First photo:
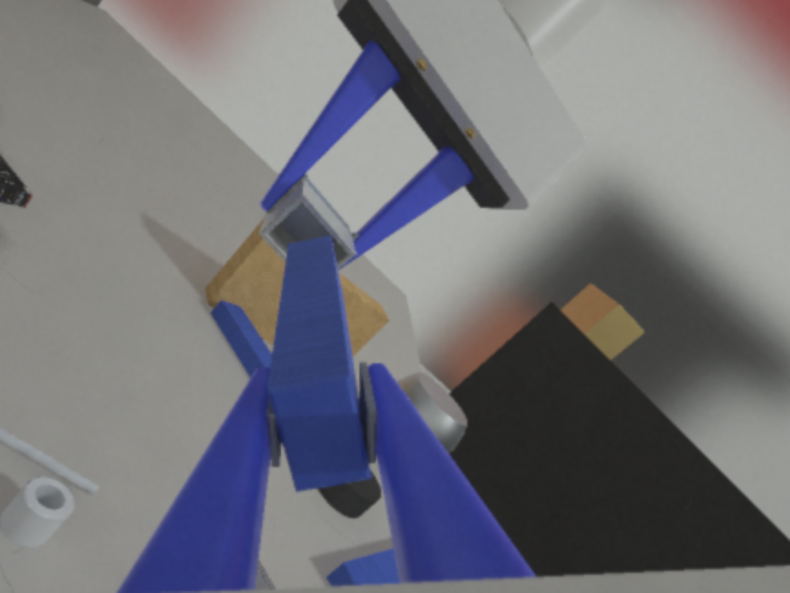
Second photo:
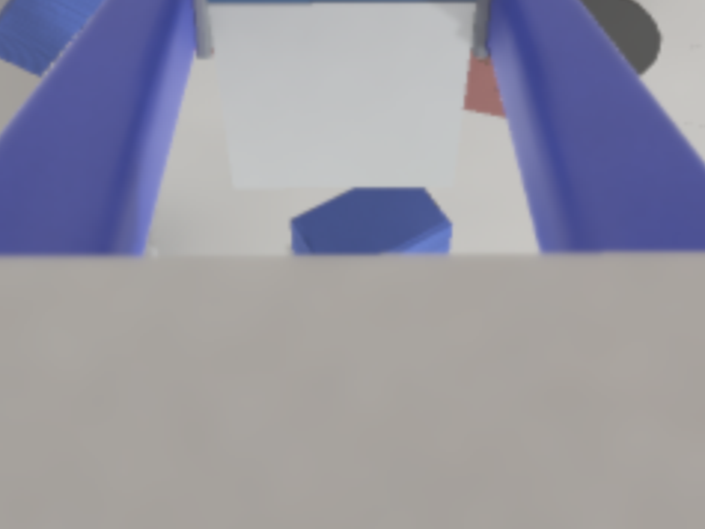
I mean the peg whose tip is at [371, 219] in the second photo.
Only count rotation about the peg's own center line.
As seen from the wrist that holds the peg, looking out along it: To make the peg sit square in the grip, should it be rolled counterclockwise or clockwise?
Clockwise
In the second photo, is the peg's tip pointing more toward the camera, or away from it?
Toward
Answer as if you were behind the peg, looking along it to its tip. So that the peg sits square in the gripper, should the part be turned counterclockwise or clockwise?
Clockwise
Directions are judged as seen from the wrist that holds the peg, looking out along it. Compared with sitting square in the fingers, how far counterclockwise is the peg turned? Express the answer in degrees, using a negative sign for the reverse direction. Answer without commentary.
9.8
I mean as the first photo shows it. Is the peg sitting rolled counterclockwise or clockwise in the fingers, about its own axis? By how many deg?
Counterclockwise, 9.8°
